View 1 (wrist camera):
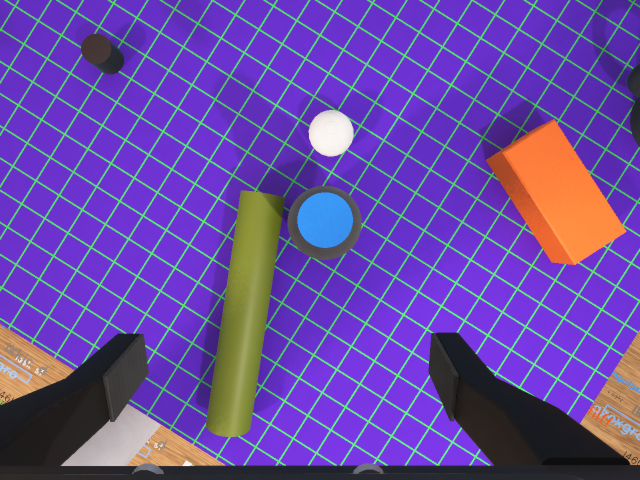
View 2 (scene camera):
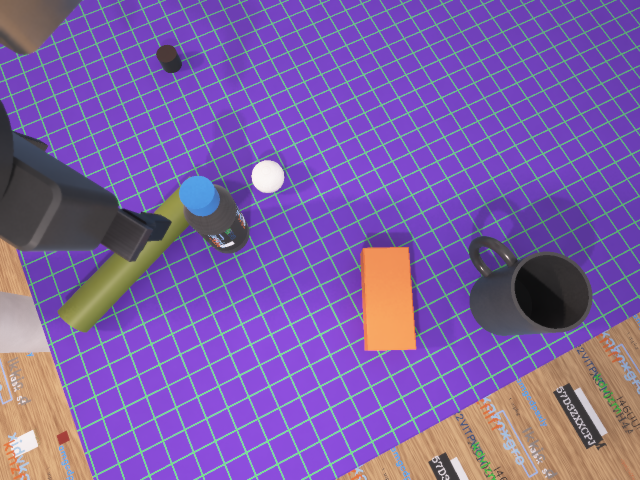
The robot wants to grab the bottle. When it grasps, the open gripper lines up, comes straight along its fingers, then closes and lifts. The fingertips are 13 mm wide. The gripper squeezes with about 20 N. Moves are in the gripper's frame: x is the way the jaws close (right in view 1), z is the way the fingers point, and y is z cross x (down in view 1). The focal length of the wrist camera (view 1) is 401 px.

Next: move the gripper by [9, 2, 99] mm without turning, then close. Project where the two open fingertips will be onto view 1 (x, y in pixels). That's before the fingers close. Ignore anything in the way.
[242, 256] and [397, 255]

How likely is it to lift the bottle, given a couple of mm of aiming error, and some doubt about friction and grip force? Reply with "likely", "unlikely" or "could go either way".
unlikely
